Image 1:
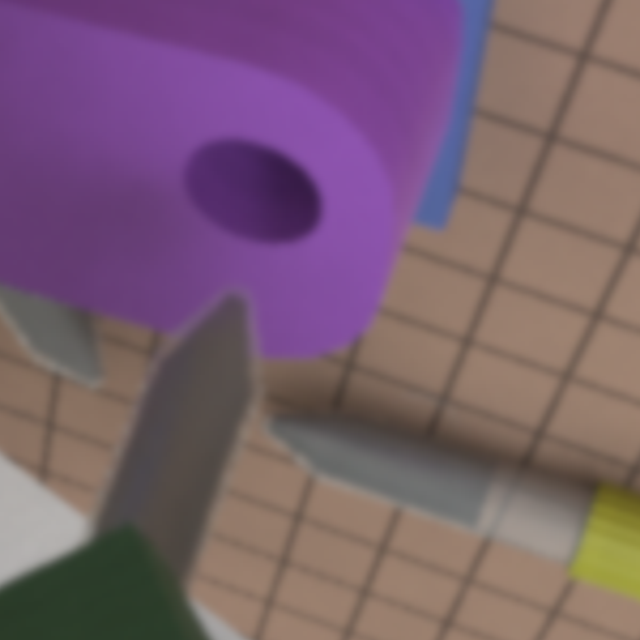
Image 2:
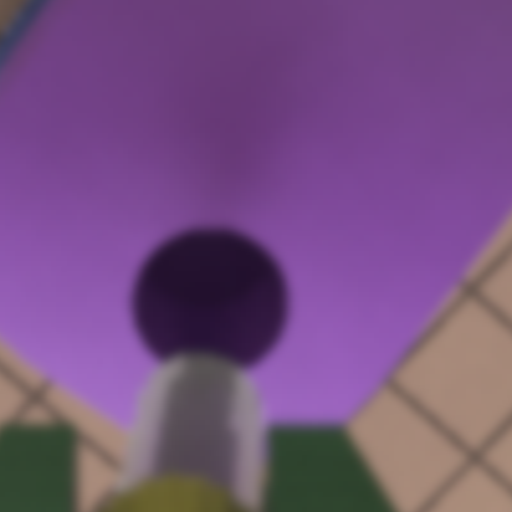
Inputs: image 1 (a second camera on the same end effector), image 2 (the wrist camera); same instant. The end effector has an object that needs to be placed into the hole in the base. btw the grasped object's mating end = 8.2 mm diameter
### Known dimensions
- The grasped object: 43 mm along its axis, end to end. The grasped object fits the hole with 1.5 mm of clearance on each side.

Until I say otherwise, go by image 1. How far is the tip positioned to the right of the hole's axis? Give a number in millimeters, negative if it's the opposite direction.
2.1
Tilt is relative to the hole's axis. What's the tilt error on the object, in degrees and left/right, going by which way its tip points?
2° left
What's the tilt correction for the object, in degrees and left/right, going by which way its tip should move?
2° right
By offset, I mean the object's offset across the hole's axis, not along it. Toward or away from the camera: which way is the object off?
Toward the camera
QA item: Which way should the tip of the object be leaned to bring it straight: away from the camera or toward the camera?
The tip should be leaned 3° away from the camera.
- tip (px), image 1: (238,293)
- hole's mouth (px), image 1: (252,192)
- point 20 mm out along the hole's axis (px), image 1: (164,391)
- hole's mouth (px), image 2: (210,303)
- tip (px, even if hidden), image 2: (204,383)
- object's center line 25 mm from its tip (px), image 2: (185,508)
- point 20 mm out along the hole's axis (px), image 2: (217,391)
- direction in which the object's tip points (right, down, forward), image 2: [0.06, -0.22, 0.97]
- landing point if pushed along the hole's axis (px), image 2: (201,337)
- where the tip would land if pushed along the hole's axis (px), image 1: (282,192)
